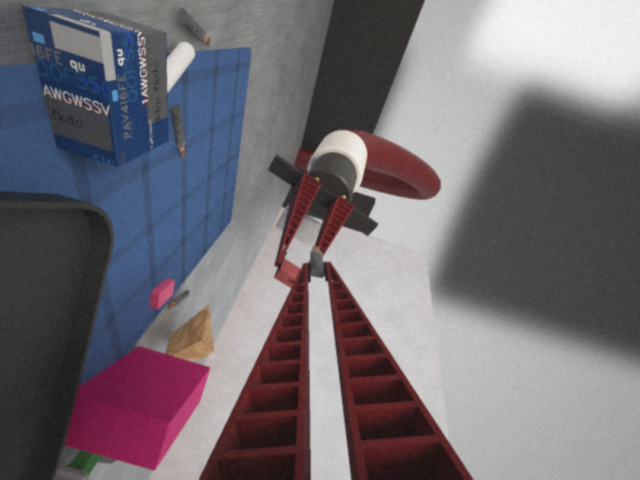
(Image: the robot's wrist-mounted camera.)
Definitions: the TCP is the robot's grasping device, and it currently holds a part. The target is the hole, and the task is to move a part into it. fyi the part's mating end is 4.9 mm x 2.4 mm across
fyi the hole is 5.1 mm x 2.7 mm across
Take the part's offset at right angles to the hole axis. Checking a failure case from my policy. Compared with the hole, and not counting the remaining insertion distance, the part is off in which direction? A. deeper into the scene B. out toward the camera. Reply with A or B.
B

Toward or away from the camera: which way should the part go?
Away from the camera

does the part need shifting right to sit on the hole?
no

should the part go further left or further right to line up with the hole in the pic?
further left

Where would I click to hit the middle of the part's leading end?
[315, 248]

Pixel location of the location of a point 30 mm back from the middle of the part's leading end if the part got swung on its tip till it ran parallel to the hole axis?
[312, 268]

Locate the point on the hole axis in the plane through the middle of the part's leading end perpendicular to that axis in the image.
[289, 285]

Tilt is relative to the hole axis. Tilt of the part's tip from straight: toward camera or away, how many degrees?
Away, 2°

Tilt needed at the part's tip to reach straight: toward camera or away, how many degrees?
Toward, 2°

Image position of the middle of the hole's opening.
[290, 281]

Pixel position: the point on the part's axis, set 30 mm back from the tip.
[317, 267]

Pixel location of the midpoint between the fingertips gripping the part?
[317, 266]

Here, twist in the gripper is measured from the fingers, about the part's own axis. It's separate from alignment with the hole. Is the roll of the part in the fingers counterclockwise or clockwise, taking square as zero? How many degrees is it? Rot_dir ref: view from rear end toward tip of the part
Unclear from this view: somewhere between 37° clockwise and 2° counterclockwise. A closer look or another angle would help.

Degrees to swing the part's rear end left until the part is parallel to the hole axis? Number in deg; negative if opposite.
5

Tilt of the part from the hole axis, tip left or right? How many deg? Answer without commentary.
Left, 5°

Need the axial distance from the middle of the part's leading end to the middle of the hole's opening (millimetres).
6.2 mm

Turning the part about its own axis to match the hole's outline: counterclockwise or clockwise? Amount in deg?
Unclear from this view: somewhere between 43° clockwise and 4° clockwise. I'd look again from closer, or from another side.

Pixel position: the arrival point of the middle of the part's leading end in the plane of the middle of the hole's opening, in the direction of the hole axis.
[316, 244]
